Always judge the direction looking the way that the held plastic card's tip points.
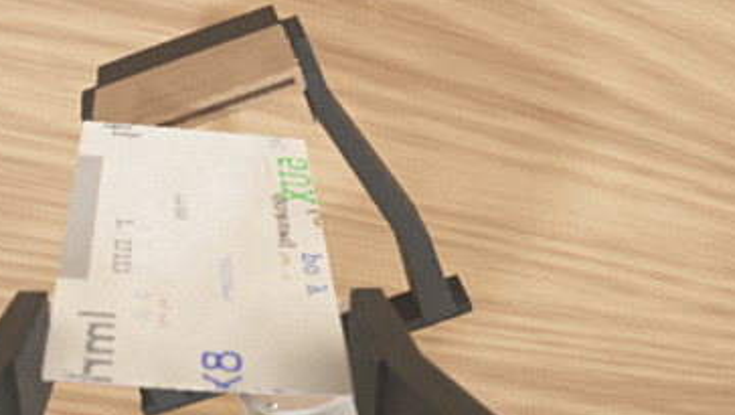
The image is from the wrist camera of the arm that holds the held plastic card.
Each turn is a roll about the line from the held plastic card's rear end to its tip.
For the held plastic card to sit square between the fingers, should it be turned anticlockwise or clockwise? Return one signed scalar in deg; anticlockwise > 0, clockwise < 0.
+7
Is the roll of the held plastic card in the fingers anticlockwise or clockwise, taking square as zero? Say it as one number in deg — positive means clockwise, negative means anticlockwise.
+7
